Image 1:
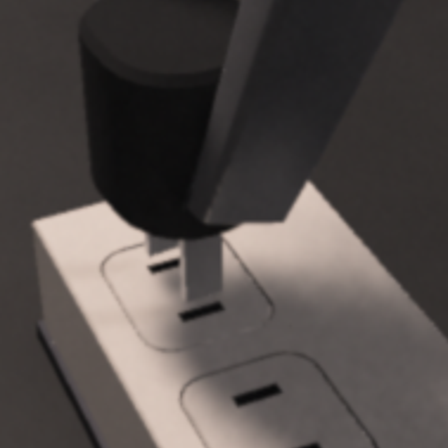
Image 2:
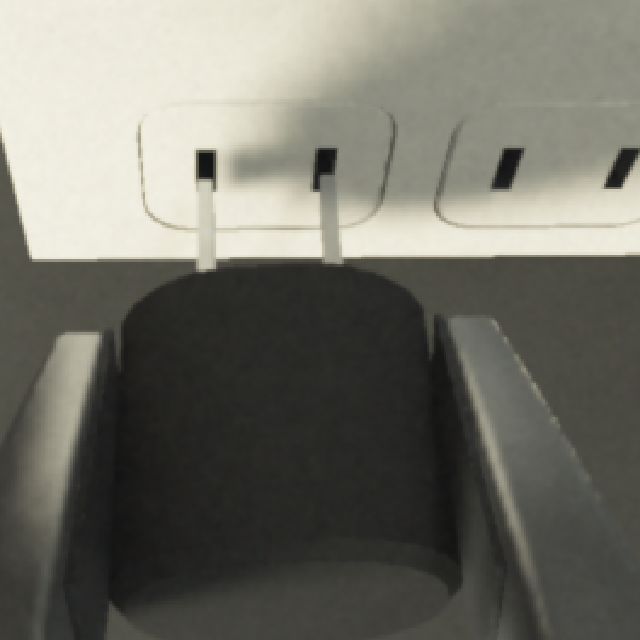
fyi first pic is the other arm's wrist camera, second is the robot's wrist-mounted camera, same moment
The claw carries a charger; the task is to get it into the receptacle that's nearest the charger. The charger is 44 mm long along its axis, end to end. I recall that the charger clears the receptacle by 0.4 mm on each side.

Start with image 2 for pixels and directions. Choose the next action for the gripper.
Turn the charger 4° clockwise, as seen from its rear end. Then slide it straight in.
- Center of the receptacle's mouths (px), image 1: (185, 287)
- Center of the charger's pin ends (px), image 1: (183, 272)
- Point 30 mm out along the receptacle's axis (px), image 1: (178, 126)
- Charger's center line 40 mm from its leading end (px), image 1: (174, 46)
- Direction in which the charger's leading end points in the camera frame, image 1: [0.06, 0.79, 0.62]
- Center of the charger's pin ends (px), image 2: (266, 194)
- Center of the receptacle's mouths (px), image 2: (265, 170)
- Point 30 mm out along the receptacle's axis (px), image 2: (277, 423)
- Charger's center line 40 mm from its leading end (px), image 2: (284, 566)
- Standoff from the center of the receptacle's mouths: 3.1 mm
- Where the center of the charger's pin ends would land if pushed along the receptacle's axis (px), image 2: (265, 171)
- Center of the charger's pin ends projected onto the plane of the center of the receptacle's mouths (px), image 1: (184, 287)
